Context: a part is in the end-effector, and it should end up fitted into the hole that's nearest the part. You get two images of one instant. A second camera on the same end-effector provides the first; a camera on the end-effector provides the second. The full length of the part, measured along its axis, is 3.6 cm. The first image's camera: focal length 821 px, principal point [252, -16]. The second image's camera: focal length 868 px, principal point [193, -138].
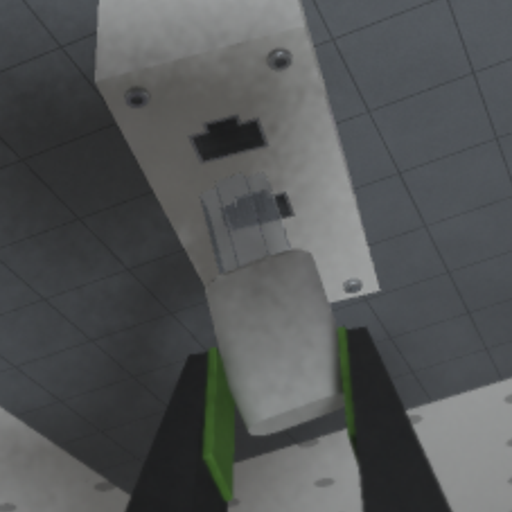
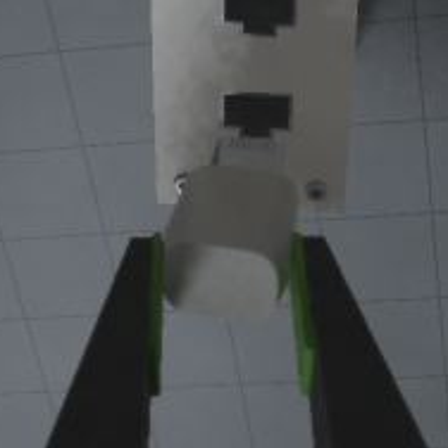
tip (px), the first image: [235, 189]
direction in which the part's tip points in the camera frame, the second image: [0.19, -0.13, 0.97]
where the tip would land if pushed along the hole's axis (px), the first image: [229, 137]
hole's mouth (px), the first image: [229, 141]
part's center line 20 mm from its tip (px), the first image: [268, 304]

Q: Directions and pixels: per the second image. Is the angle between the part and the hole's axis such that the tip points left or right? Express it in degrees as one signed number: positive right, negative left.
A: 6

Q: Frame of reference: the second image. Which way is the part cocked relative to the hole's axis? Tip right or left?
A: right
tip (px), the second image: [253, 157]
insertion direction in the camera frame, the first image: [-0.11, -0.61, 0.78]
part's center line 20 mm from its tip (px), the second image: [236, 218]
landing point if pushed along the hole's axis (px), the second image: [254, 115]

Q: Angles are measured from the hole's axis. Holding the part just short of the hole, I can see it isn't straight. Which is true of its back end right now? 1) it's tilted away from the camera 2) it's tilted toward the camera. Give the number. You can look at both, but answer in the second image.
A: 2

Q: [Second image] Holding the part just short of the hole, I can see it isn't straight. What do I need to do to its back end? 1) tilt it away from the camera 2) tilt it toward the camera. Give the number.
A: 1
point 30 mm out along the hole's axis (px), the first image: [247, 289]
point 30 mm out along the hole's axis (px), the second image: [252, 233]
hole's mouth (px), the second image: [256, 111]

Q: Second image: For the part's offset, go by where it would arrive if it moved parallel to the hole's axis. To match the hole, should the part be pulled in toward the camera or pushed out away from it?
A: Pulled in

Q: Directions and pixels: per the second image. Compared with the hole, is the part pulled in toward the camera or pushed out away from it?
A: Pushed out
